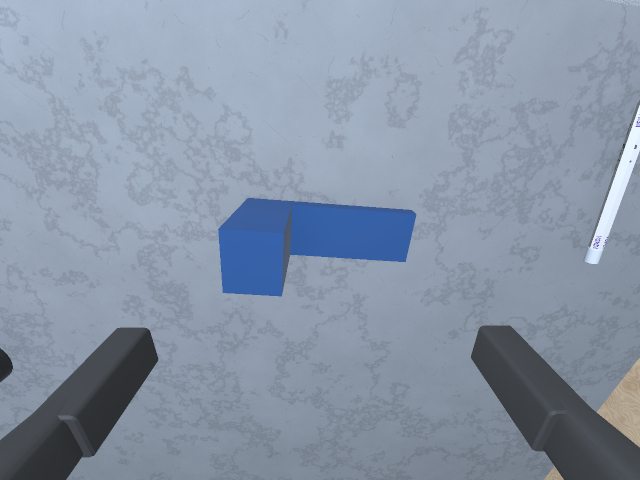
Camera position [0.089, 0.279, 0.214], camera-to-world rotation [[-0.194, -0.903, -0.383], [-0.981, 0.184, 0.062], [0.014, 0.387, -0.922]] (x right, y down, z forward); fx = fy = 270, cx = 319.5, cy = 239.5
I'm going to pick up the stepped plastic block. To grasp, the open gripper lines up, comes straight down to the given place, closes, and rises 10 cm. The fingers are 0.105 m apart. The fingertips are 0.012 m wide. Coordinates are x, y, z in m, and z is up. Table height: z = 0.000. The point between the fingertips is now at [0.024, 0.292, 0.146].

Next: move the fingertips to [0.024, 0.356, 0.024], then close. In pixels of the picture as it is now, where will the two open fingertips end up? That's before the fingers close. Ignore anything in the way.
[164, 237] and [303, 237]

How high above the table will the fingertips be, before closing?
0.024 m

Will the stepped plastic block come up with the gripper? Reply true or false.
true

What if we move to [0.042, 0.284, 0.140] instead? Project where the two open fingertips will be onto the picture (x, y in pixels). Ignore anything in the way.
[164, 284] and [492, 283]

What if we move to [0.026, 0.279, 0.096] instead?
[234, 261] and [446, 261]

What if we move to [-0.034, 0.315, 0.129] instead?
[182, 418] and [404, 416]

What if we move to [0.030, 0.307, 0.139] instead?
[119, 323] and [422, 321]

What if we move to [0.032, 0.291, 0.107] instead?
[197, 266] and [429, 266]

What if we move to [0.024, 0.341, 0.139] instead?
[38, 351] and [328, 349]

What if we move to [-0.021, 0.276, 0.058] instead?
[275, 295] and [427, 294]
